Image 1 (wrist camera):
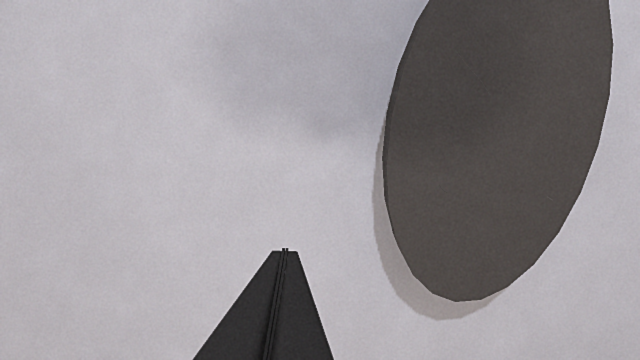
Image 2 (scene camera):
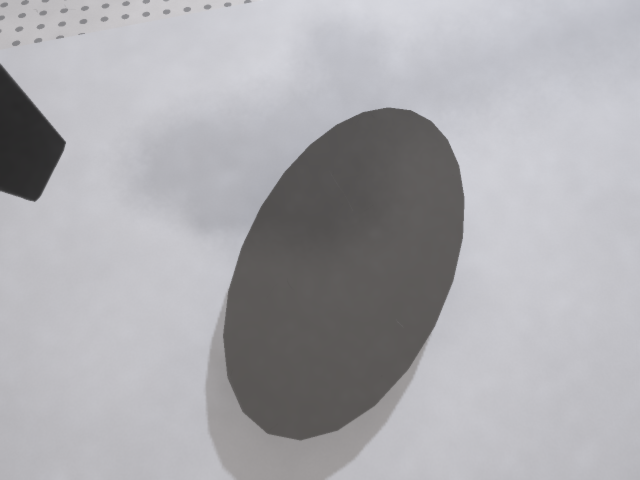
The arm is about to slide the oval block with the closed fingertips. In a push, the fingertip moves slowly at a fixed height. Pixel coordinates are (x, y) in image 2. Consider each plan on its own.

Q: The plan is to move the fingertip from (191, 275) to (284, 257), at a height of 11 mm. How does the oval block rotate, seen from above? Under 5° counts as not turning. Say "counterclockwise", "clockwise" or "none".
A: none

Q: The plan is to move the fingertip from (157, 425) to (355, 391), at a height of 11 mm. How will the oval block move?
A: It slides, and turns counterclockwise by about 25° (seen from above).

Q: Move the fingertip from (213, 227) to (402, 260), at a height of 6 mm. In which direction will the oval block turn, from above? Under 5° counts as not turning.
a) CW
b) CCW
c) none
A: c

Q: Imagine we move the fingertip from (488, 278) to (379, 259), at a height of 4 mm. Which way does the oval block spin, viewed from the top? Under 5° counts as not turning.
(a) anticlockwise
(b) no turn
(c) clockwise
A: b
